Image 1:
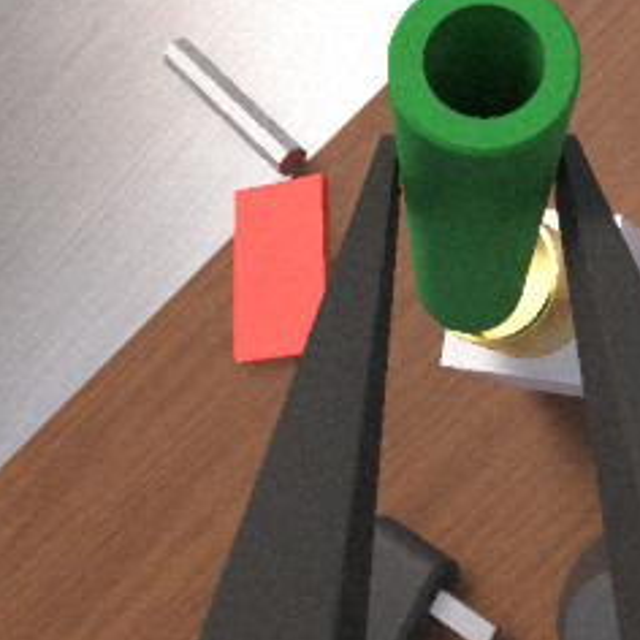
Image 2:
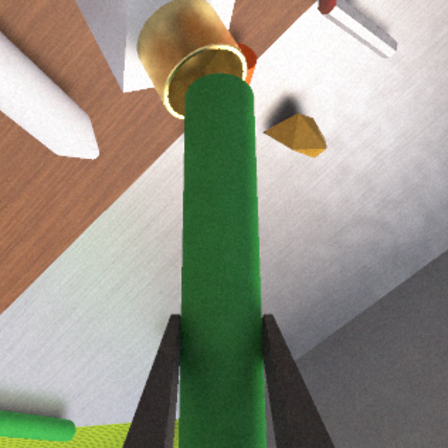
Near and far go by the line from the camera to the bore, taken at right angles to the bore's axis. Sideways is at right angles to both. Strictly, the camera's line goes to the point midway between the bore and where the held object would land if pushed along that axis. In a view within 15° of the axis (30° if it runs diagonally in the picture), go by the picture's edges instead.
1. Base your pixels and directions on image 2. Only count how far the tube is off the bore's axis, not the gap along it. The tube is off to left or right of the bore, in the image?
Right
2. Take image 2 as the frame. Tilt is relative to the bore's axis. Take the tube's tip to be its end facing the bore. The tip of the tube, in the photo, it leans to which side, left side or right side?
right
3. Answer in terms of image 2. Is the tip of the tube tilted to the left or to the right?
The tip is tilted to the right.
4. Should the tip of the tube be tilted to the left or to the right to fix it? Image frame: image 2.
The tip should be tilted to the left.
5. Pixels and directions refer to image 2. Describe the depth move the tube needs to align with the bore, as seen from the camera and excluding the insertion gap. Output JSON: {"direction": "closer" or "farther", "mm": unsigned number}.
{"direction": "farther", "mm": 3}
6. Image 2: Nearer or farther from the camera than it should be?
nearer
